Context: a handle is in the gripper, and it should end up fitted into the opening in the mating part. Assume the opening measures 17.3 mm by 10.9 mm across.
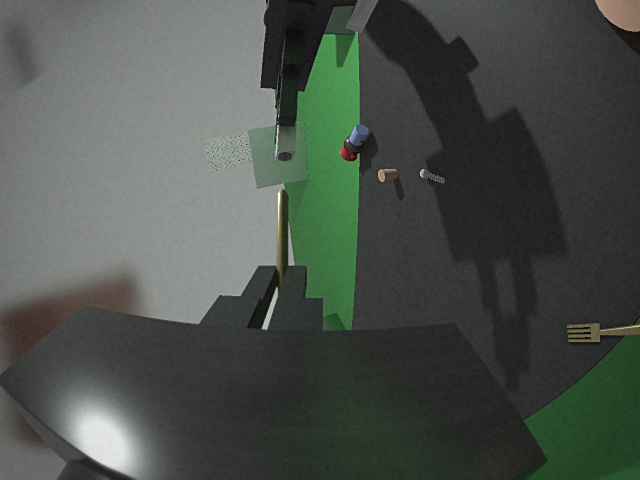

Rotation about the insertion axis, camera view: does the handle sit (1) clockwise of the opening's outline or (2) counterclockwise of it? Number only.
2
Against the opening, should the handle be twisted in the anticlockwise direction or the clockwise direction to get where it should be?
clockwise
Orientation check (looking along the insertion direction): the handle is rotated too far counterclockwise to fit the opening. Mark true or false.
True
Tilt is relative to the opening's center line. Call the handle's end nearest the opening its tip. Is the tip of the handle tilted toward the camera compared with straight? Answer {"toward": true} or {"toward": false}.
{"toward": false}
